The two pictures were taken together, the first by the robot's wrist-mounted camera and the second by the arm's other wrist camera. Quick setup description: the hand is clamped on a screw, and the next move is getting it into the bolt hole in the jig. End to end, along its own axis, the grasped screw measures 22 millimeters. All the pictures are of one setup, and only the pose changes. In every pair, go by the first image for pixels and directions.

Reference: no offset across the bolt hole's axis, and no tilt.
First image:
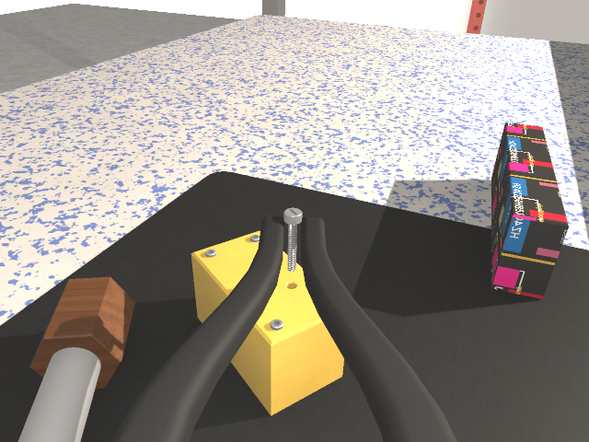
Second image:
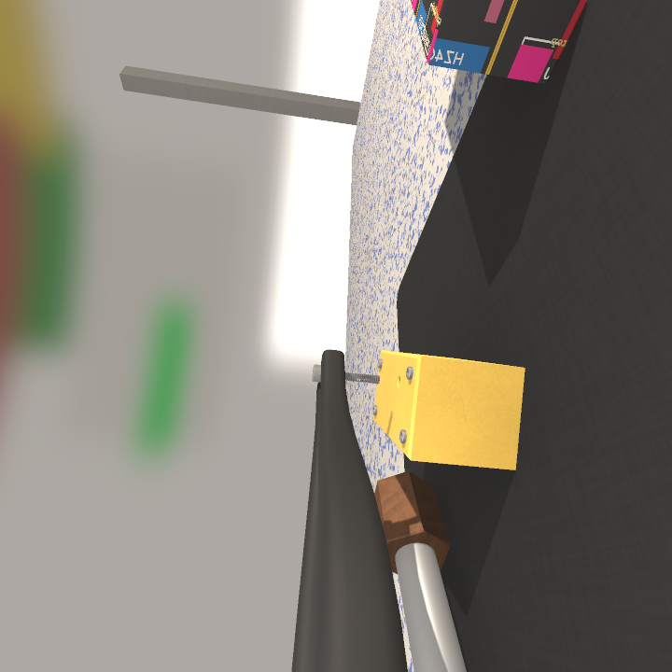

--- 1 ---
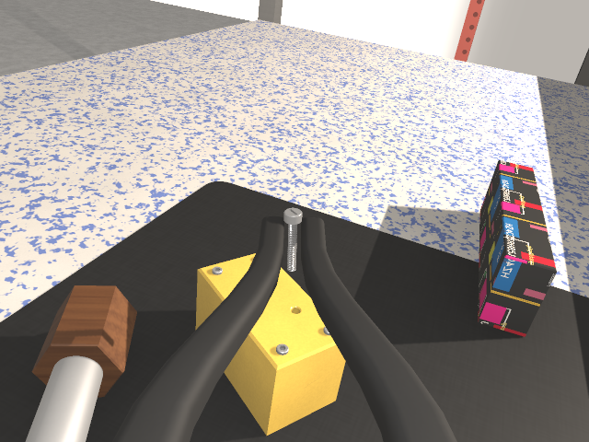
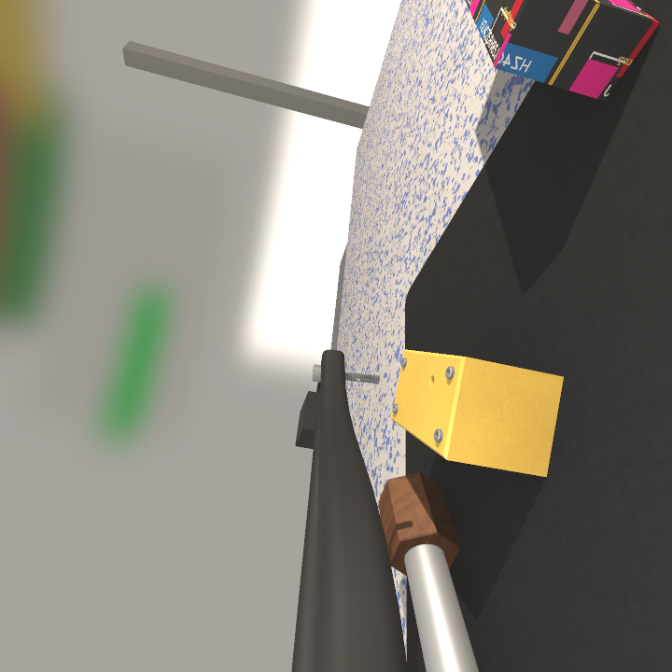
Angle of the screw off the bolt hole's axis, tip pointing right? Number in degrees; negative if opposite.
5.7

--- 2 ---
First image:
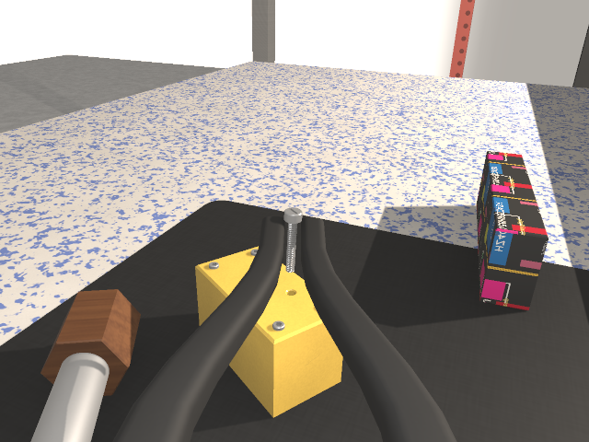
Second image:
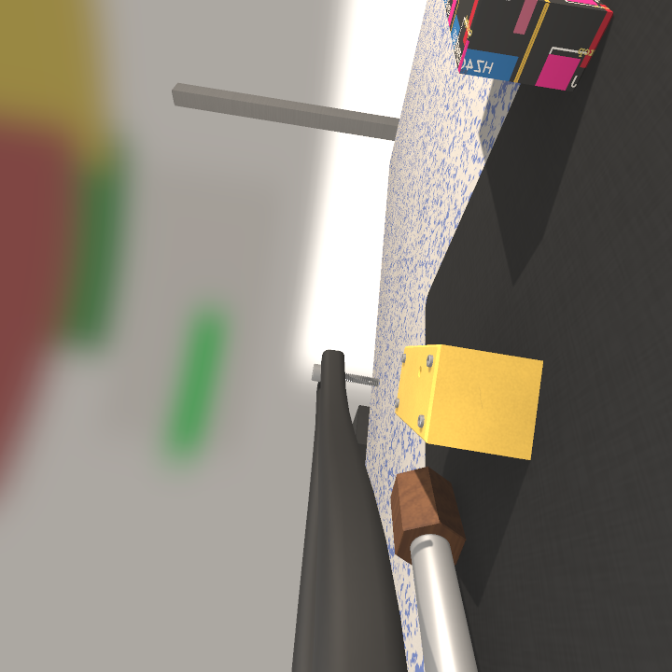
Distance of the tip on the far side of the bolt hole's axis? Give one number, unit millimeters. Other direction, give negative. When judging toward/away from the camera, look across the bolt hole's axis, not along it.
-8.9
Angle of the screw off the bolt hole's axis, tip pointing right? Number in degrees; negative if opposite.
-1.6

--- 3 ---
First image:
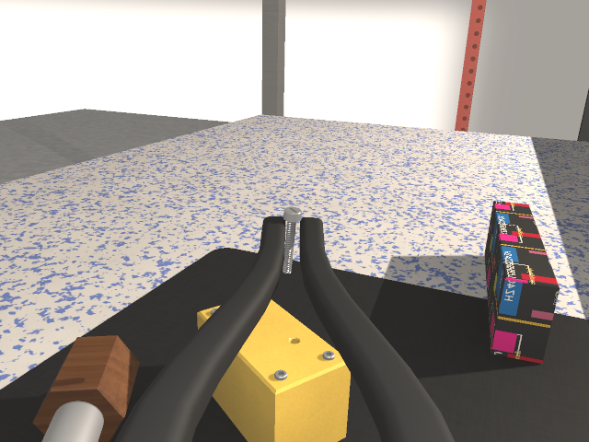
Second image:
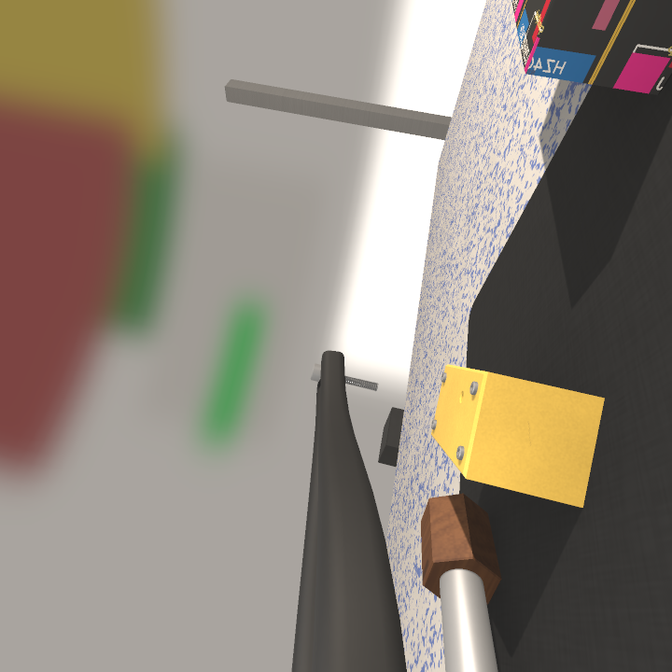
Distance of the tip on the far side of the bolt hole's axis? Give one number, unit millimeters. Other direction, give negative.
-1.0
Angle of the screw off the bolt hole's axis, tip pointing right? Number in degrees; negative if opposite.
-3.9
